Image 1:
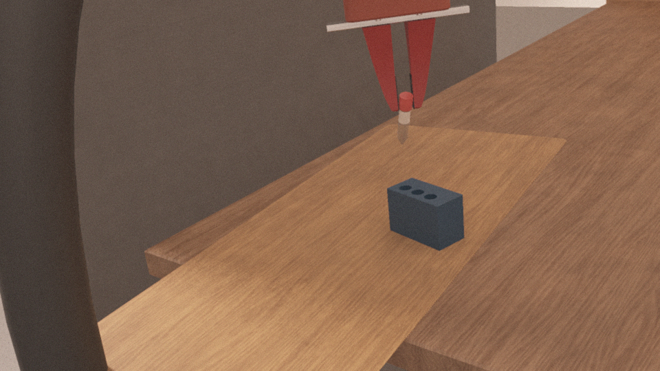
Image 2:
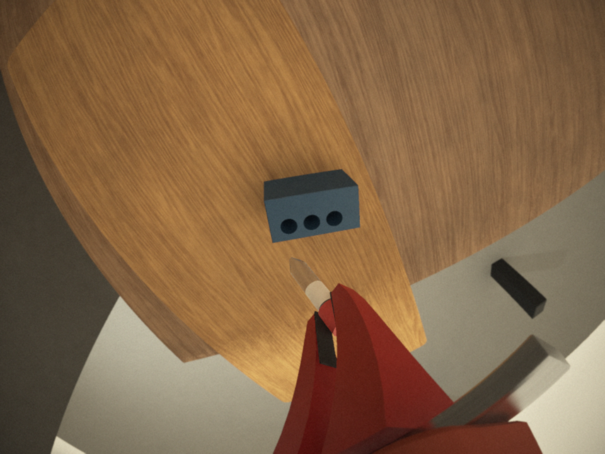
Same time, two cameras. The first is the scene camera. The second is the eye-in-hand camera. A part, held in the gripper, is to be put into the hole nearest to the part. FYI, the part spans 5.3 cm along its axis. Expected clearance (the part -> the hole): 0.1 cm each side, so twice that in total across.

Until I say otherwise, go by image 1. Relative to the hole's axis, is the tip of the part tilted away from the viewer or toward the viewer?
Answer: away

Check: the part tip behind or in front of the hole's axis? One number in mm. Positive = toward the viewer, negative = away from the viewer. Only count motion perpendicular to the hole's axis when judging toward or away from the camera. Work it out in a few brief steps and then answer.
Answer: Image 1: tip at (401, 143), hole at (405, 187)
Image 2: tip at (291, 259), hole at (288, 226)
Let g be the gap along the axis, d the offset away from image 1's camera, and s the offset to the right in image 1
s ≈ -0.4 mm
In image 1 it looks 40.6 mm out along the axis: 0.92 g + 0.39 d = 40.6
In image 2 it looks 18.1 mm out along the axis: 0.45 g - 0.61 d - 0.65 s = 18.1
Solving: g = 43.1 mm, d = 2.5 mm
Final answer: -2.5

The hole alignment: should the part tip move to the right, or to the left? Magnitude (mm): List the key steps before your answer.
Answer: Tip at (401, 143), hole at (405, 187)
Gap along the axis ≈ 43.1 mm
Pushed straight in, it lands at (404, 186)
Its miss has a component of 0.5 px to the left
Scale that way ≈ 1.07 px/mm
Offset = 0.5 / 1.07 = 0.5 mm
Final answer: right, 0.5 mm

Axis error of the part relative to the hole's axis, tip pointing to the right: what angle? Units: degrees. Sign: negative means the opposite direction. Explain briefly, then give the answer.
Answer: Tip at (401, 143)
50 mm back along its center line: (406, 99)
If it were straight, that would be at (398, 91)
The difference has a component of 7.2 px to the right
At about 1.14 px/mm, that's 7.2 / 1.14 = 6.3 mm
Its rear end leans asin(6.3 / 50) = 7° that way, so its tip points to the left
Final answer: -7
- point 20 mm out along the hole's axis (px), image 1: (404, 168)
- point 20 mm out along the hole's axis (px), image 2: (291, 240)
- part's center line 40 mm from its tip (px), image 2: (328, 307)
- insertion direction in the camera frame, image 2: [-0.13, -0.44, 0.89]
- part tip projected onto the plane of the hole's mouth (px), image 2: (285, 225)

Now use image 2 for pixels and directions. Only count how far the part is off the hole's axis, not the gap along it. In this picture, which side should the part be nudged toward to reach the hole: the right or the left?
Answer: It should be nudged toward the right.

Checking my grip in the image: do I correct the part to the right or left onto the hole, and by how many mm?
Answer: Right, 2.2 mm
